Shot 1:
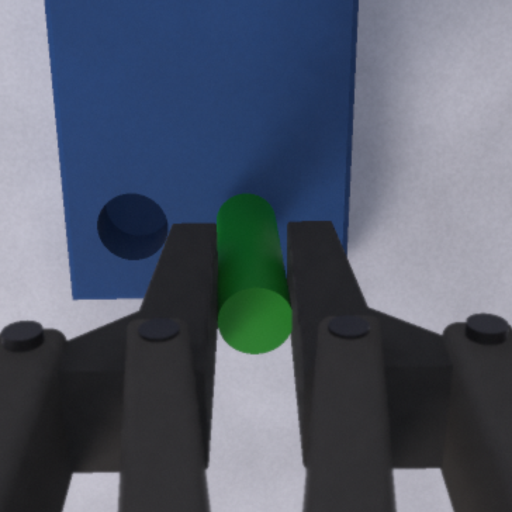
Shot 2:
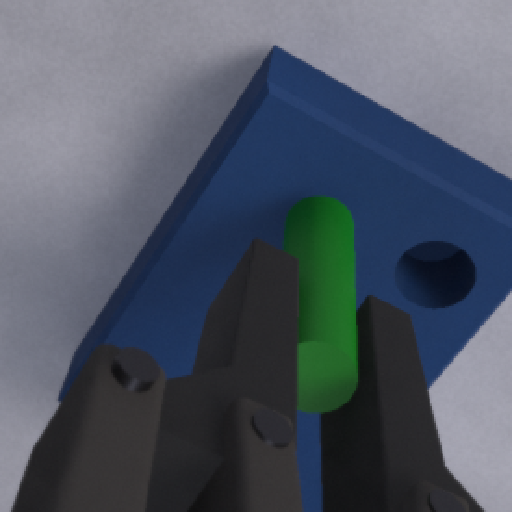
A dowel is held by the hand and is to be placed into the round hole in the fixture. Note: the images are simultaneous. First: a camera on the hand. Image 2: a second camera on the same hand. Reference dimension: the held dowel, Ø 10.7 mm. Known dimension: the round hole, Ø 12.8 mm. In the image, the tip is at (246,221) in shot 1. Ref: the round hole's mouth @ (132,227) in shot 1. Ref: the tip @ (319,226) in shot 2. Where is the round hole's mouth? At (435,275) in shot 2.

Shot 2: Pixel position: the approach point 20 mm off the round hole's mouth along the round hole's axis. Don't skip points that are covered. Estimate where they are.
(442,358)
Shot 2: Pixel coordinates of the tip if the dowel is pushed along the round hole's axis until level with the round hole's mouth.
(319,220)
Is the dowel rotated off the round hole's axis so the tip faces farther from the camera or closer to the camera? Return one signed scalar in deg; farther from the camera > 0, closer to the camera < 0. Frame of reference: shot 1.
-3.2
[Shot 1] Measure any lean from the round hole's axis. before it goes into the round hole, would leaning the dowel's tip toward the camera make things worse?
yes
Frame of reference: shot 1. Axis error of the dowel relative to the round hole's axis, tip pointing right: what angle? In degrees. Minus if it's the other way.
-0.5
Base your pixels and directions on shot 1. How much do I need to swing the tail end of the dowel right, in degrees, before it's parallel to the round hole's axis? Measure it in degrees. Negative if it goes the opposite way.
-0.5
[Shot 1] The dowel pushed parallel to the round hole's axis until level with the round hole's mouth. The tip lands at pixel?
(245,218)
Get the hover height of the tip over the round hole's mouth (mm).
1.5 mm
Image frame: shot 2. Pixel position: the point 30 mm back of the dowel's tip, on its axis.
(315,344)
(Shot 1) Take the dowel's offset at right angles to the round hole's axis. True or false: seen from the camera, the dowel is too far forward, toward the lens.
True
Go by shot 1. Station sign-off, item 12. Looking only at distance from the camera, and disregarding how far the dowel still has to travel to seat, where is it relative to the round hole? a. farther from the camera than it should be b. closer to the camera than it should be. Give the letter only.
b
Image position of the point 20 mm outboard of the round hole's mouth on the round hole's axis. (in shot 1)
(121,269)
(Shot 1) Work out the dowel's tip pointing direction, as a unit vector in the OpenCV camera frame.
[-0.03, -0.45, 0.89]
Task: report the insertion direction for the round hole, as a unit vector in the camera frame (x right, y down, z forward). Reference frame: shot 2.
[0.07, -0.41, 0.91]
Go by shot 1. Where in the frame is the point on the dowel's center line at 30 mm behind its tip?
(253,299)
